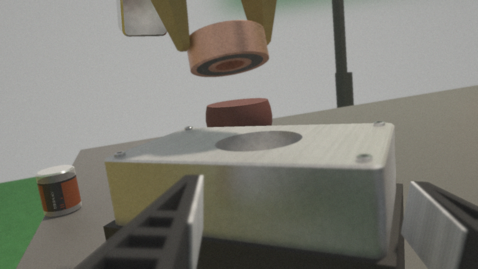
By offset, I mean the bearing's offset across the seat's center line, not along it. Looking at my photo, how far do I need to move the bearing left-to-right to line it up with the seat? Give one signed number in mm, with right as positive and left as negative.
+8.3 mm
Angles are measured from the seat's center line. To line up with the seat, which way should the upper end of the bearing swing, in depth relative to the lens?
Toward the lens
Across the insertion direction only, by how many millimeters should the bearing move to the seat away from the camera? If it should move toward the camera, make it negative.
-15.8 mm
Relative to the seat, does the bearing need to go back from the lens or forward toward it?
Forward toward the lens, 15.8 mm.
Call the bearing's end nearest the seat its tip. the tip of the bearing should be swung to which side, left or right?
left
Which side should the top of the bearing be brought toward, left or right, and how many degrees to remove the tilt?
Right, 4°
